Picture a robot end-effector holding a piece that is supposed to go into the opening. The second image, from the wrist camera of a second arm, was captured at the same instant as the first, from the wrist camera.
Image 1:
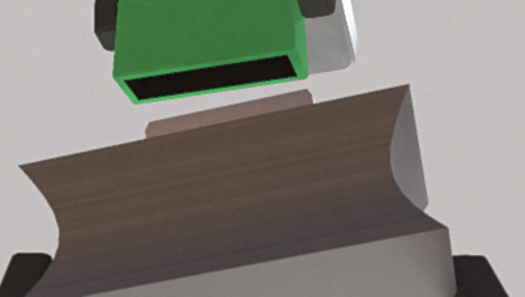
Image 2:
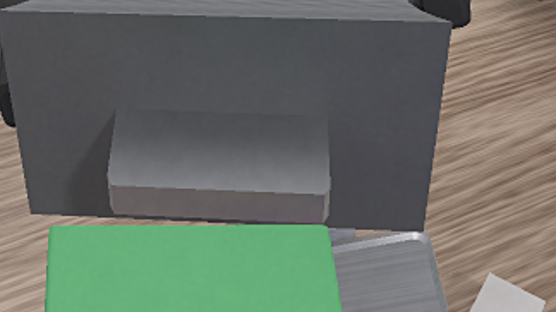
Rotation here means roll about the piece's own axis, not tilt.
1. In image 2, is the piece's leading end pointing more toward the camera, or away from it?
Toward
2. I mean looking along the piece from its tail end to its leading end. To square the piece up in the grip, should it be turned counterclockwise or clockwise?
Clockwise
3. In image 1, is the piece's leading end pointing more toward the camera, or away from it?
Away
